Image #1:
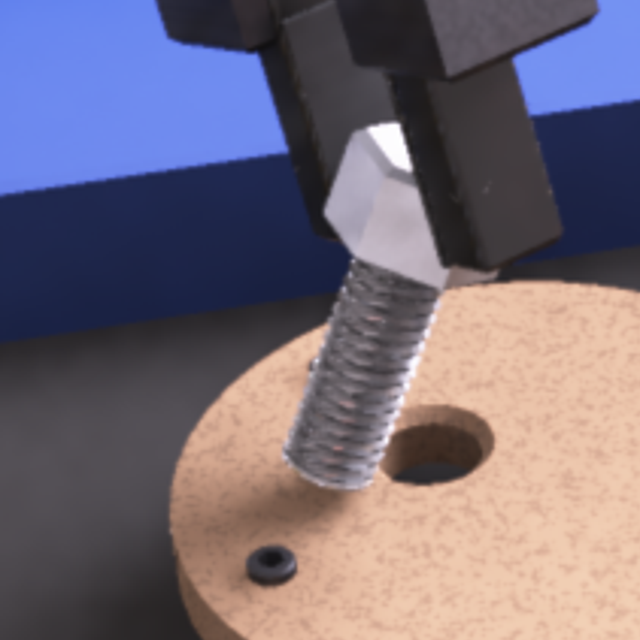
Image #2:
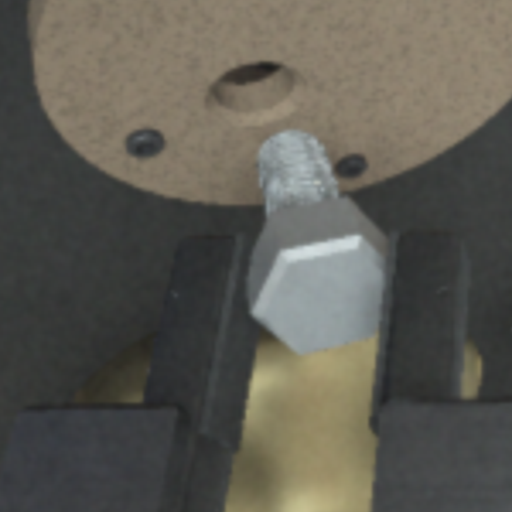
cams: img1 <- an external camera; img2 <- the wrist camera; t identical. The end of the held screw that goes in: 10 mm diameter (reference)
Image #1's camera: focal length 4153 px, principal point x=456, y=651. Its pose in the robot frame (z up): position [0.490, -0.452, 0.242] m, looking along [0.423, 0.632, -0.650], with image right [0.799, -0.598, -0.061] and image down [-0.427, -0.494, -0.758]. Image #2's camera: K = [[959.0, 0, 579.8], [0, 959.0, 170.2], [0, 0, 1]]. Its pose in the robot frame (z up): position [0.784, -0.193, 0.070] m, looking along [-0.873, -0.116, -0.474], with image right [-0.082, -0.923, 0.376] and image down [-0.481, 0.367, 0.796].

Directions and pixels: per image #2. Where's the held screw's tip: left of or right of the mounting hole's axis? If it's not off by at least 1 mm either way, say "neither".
right
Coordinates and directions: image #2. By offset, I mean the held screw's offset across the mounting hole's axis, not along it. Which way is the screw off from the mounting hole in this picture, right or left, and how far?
Right, 2.1 mm
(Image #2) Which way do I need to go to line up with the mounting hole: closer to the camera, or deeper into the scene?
Closer to the camera.
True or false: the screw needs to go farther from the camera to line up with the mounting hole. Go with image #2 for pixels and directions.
False
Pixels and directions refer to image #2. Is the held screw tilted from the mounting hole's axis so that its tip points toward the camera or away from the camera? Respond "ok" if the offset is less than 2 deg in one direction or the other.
away
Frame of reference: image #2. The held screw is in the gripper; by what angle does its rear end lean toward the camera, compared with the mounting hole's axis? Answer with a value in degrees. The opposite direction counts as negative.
+26
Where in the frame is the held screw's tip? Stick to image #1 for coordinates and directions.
x=326, y=467
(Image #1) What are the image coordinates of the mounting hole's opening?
x=428, y=444
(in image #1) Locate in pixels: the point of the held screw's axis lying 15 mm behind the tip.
x=374, y=339
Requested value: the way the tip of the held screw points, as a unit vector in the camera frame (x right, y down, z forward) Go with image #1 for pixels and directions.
[-0.33, 0.83, 0.45]
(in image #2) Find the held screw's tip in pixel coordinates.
x=291, y=158
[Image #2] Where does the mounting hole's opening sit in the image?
x=257, y=95
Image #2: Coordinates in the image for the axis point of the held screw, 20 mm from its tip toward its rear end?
x=311, y=230
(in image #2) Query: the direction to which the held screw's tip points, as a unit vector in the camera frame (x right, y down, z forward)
[-0.37, -0.48, 0.79]
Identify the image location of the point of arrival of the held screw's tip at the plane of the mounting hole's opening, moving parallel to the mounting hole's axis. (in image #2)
x=286, y=141
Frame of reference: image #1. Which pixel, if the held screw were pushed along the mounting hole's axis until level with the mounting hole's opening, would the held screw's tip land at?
x=328, y=492
